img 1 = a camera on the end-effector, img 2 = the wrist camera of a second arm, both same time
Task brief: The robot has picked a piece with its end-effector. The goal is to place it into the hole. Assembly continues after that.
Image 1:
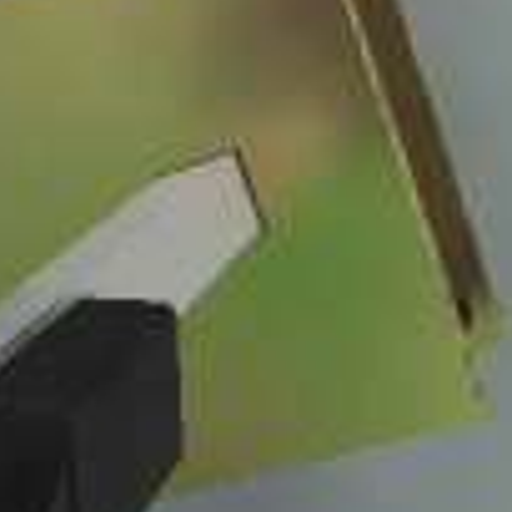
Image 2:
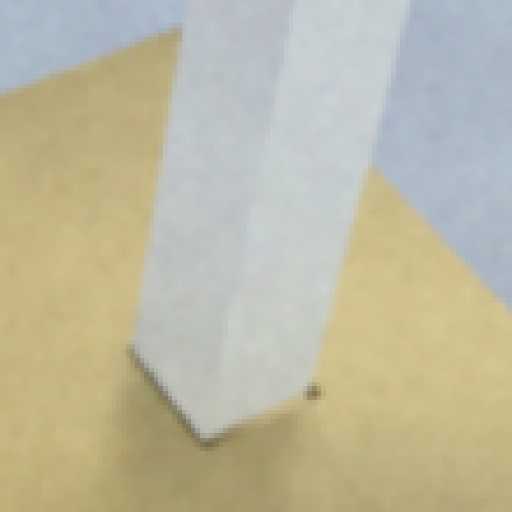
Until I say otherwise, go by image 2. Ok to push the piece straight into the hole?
Yes. It's lined up and straight, so guide it straight in.
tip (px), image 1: (210, 202)
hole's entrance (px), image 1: (213, 203)
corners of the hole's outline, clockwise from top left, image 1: (157, 174), (237, 147), (269, 232), (189, 257)
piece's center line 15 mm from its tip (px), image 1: (162, 246)
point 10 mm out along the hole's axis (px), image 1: (182, 231)
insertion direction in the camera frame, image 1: [0.10, -0.41, 0.91]
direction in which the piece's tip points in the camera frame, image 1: [0.10, -0.41, 0.91]
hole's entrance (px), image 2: (223, 371)
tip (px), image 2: (220, 369)
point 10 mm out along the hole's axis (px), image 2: (244, 274)
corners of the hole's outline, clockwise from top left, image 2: (123, 348), (240, 296), (323, 394), (204, 451)
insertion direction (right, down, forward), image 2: [-0.07, 0.68, 0.73]
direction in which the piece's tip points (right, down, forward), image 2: [-0.06, 0.68, 0.73]
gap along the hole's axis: 0.0002 m
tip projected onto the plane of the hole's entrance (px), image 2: (219, 370)
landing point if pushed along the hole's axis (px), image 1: (211, 202)
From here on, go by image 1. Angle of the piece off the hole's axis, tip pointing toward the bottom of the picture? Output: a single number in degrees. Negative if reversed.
0.1
